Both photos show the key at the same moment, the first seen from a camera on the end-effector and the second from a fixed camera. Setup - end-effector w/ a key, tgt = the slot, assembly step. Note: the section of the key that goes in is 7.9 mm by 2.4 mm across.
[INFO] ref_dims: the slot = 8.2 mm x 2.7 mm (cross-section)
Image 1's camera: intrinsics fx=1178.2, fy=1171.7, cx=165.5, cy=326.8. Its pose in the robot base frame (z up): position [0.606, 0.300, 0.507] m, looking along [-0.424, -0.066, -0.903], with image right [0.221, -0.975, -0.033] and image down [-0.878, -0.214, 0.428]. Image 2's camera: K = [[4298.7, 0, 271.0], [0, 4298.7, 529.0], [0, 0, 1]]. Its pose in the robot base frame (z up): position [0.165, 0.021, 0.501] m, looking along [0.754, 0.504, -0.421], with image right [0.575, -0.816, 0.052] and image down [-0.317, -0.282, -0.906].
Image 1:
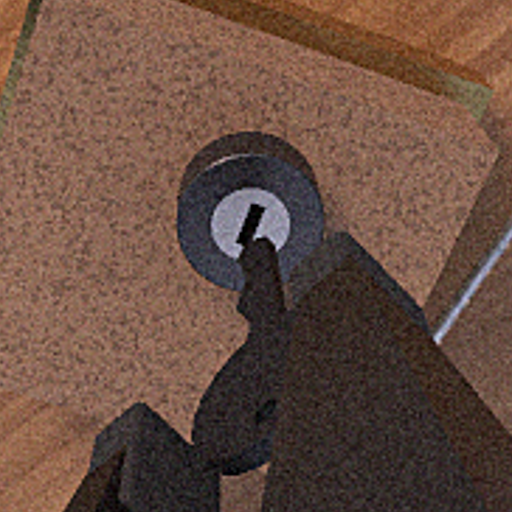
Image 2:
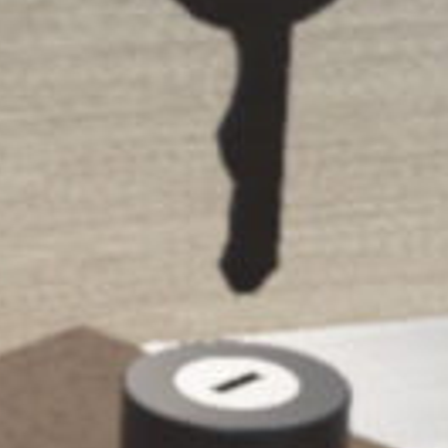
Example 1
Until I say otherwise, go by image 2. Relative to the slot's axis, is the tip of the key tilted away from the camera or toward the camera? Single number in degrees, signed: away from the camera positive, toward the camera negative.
3

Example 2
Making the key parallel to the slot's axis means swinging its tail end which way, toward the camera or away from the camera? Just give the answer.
away

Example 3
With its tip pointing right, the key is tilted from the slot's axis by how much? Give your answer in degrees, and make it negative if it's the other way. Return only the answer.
0

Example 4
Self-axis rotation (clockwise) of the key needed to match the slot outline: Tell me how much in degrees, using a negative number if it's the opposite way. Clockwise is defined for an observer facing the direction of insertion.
-26

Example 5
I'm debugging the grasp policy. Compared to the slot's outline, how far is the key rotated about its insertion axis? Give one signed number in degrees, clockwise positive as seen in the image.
26°
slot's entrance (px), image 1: x=250, y=225
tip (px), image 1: x=252, y=248
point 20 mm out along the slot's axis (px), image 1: x=254, y=268
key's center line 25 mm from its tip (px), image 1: x=261, y=317
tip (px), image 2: x=241, y=291
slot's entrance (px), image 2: x=237, y=383
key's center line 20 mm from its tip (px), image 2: x=250, y=127
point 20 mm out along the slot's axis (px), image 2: x=245, y=218
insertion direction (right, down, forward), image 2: [-0.05, 0.91, 0.42]
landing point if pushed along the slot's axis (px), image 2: x=236, y=382
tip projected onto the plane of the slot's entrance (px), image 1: x=250, y=225

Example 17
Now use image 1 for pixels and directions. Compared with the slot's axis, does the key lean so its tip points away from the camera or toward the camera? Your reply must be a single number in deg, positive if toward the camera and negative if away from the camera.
3
